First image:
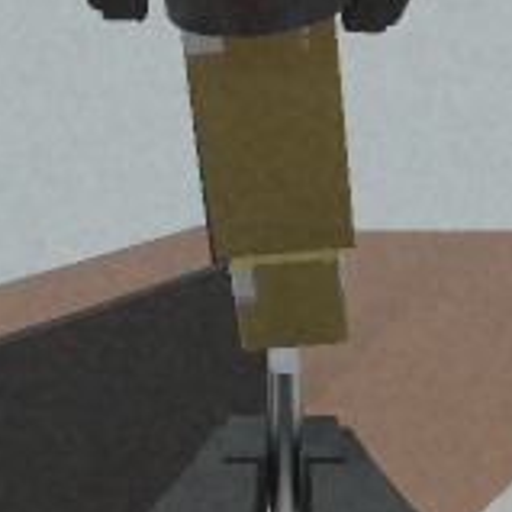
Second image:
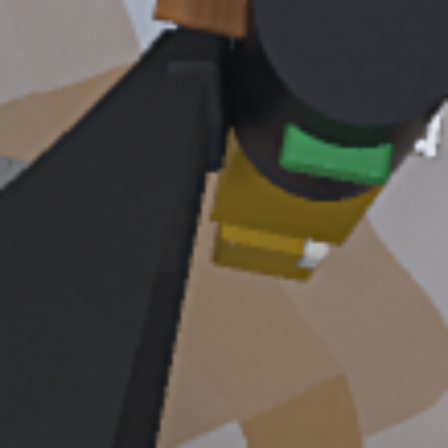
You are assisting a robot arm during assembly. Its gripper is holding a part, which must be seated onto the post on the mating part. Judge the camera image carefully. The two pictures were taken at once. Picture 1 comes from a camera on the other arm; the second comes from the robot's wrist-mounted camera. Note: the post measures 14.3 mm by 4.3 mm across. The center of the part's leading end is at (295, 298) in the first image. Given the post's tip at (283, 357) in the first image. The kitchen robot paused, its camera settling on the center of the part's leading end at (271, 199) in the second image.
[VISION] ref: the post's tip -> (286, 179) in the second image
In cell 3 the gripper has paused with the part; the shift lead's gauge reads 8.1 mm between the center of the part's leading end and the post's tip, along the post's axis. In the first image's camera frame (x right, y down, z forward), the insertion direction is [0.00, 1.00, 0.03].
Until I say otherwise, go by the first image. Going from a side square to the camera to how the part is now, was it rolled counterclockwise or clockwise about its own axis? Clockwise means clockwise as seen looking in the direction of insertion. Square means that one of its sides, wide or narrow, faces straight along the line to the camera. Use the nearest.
Clockwise
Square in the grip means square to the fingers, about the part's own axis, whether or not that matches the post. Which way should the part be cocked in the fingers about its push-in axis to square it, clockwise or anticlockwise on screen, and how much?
anticlockwise, 8°
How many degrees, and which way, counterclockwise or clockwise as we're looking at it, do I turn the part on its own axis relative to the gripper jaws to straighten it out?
8 degrees counterclockwise
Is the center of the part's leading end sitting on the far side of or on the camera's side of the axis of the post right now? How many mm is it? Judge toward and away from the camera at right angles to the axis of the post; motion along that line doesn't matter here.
Far side, 3.7 mm
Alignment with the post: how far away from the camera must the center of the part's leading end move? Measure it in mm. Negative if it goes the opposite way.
-3.7
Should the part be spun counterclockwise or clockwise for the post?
Counterclockwise
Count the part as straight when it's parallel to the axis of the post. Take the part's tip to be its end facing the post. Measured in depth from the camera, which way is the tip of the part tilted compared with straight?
Away from the camera
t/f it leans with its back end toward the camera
true
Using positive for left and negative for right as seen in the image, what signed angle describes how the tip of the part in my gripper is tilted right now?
-6°
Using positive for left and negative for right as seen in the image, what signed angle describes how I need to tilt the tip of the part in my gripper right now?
6°
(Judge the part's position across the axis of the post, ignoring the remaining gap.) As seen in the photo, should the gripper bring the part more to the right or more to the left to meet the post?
It should bring it more to the left.
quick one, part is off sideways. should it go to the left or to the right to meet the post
to the left
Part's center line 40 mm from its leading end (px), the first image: (266, 44)
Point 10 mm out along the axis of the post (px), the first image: (283, 292)
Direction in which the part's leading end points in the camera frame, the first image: [0.10, 0.93, 0.34]
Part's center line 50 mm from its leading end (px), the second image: (333, 72)
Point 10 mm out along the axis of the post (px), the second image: (287, 177)
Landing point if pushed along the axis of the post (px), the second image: (272, 199)
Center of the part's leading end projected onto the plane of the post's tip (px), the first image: (295, 350)
